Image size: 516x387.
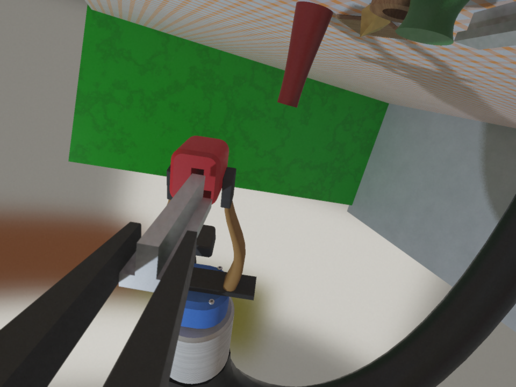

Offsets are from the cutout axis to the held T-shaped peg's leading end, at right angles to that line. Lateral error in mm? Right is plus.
4 mm
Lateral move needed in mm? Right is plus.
-4 mm
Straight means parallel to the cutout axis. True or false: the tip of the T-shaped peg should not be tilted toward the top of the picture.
False
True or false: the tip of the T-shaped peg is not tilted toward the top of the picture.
True
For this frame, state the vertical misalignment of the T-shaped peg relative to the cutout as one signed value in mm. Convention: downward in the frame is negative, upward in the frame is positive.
+1 mm
